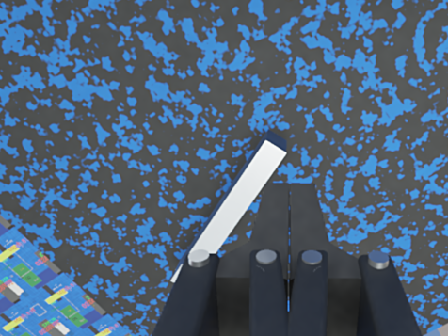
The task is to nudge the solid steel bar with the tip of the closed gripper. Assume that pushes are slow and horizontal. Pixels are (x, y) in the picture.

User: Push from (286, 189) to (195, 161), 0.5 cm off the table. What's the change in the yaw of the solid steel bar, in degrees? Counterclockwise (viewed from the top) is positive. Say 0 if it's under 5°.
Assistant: 46
